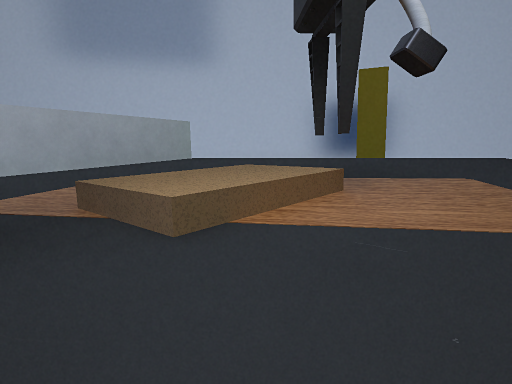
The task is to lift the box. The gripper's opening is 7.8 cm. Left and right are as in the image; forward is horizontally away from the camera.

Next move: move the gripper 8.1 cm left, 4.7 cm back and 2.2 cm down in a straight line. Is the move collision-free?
Yes.
